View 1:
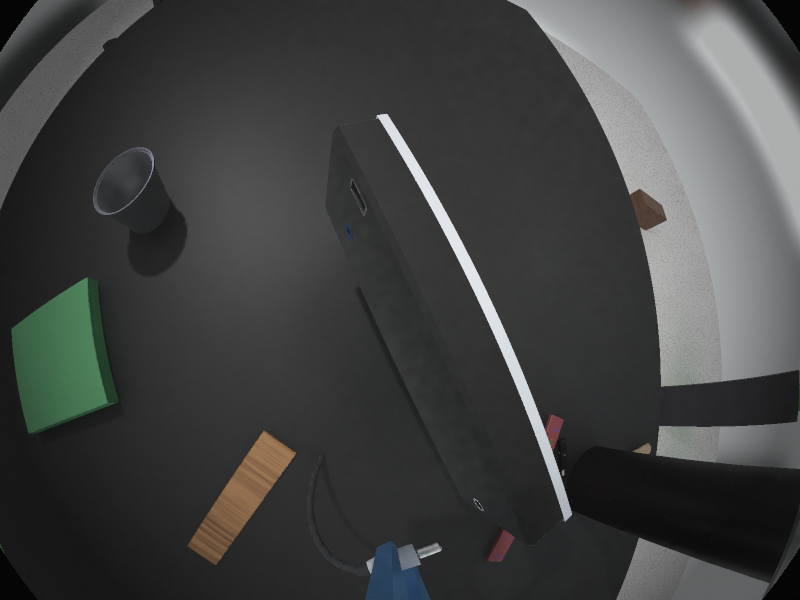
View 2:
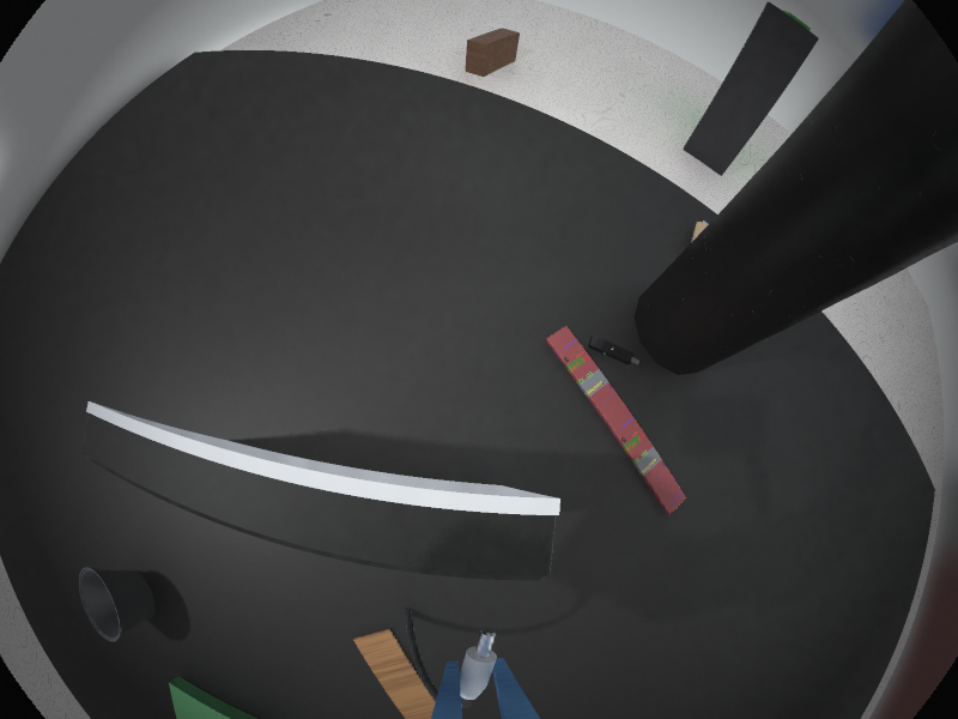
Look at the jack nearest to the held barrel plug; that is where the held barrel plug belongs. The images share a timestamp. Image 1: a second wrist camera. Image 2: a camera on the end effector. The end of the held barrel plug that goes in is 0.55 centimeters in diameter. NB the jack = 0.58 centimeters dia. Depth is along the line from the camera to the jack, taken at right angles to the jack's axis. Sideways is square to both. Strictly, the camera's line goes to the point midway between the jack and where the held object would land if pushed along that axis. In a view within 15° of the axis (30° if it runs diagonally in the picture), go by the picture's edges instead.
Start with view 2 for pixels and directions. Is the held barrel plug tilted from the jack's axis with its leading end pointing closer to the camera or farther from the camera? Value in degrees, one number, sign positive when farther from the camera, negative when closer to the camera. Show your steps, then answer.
Leading end at [489, 630]
30 mm back along its center line: [469, 690]
If it were straight, that would be at [481, 695]
The difference has a component of 3.3 px farther from the camera
At about 1.39 px/mm, that's 3.3 / 1.39 = 2.4 mm
Its rear end leans asin(2.4 / 30) = 5° that way, so its leading end points closer to the camera
So: -5

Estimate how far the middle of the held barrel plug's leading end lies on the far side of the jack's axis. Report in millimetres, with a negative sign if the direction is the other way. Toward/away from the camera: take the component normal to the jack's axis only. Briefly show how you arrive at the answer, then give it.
View 2: leading end at [489, 630], jack at [498, 551]
View 1: leading end at [440, 545], jack at [478, 504]
Let g be the gap along the axis, d the offset away from view 2's camera, and s the offset to the right in view 2
s ≈ -0.3 mm
In view 2 it looks 29.3 mm out along the axis: 0.98 g - 0.21 d = 29.3
In view 1 it looks 6.5 mm across the axis (down is positive): -0.5 d + 0.86 s = 6.5
Solving: g = 27.0 mm, d = -13.5 mm
So: -13.5

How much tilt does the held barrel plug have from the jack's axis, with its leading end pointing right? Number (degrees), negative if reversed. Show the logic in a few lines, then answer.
Leading end at [489, 630]
30 mm back along its center line: [469, 690]
If it were straight, that would be at [481, 695]
The difference has a component of 12.6 px left
At about 2.78 px/mm, that's 12.6 / 2.78 = 4.5 mm
Its rear end leans asin(4.5 / 30) = 9° that way, so its leading end points right
So: 9
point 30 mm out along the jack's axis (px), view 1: [426, 537]
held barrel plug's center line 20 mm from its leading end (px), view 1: [396, 560]
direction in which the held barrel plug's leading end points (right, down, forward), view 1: [0.94, -0.26, 0.22]
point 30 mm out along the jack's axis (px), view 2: [491, 623]
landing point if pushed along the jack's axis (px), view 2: [496, 559]
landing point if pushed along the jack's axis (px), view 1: [491, 511]
